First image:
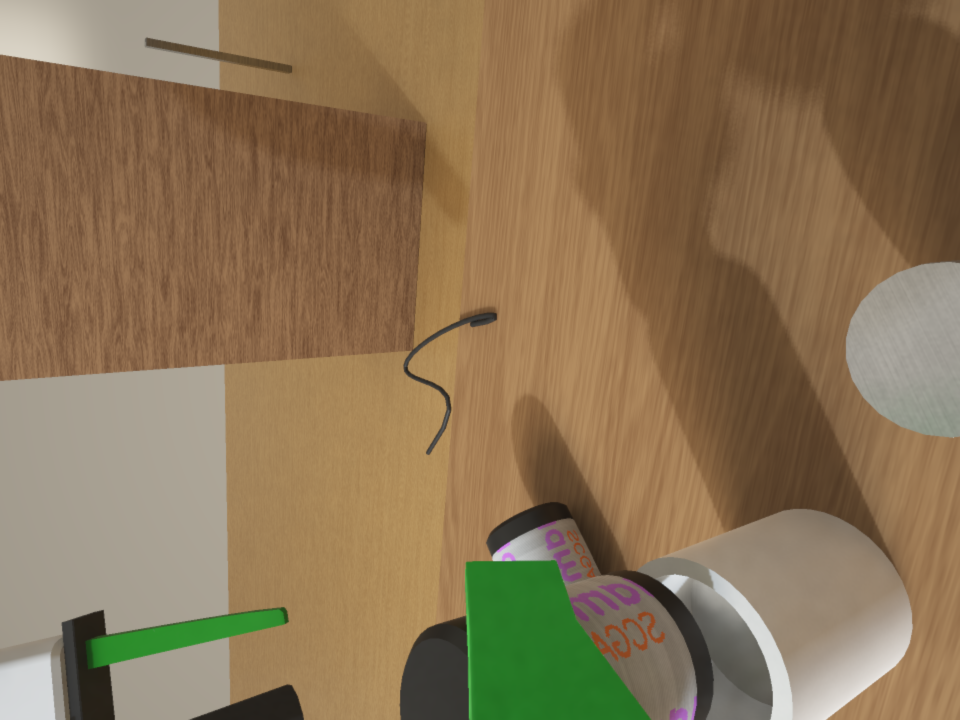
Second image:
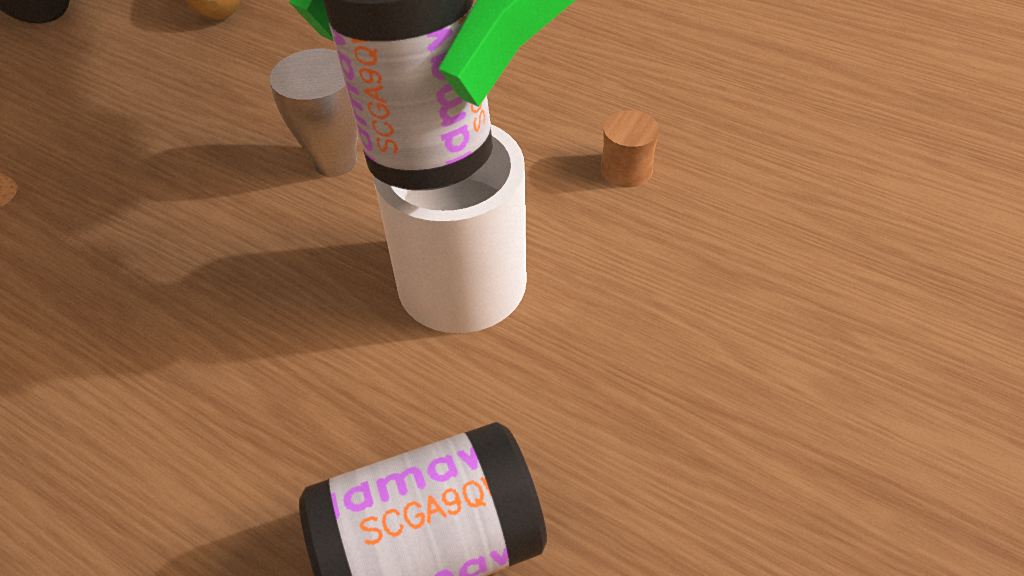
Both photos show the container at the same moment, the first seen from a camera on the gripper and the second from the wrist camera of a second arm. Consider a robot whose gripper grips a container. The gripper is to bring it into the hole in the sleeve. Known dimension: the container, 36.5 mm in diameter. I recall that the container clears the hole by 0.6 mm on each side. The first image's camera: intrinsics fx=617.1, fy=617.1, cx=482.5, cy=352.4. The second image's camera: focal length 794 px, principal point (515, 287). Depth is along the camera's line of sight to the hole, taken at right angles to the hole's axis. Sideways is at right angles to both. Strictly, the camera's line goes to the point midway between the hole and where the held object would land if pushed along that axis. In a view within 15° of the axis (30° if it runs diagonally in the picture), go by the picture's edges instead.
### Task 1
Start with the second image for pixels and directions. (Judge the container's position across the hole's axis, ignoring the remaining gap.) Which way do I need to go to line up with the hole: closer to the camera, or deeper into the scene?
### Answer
Deeper into the scene.

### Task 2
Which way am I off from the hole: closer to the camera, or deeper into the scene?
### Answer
Closer to the camera.

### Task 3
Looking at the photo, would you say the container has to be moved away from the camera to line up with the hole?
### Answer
Yes

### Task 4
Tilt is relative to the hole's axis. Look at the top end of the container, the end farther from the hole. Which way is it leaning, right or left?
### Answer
Left

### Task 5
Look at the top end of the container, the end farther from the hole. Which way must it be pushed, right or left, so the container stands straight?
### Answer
Right

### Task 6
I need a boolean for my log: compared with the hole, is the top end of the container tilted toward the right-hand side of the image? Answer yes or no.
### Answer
no

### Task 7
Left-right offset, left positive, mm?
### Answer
4.9 mm

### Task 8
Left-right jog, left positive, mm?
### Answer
-4.9 mm

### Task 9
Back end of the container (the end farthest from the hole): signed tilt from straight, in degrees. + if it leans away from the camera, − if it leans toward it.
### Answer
8°

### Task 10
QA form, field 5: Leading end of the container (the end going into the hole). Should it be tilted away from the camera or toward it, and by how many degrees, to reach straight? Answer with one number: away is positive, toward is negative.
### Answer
8°

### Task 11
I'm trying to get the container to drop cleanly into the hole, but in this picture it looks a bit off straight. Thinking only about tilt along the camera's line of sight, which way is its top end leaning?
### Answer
Away from the camera
